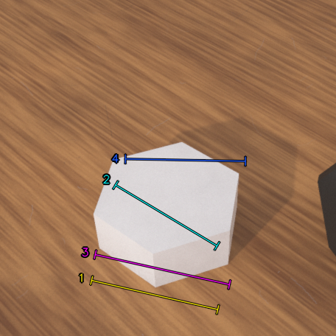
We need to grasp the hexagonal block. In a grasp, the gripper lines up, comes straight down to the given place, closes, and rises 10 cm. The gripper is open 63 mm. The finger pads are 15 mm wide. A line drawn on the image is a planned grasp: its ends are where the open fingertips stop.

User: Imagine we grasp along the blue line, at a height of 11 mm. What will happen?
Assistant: It slips out as the fingers close.
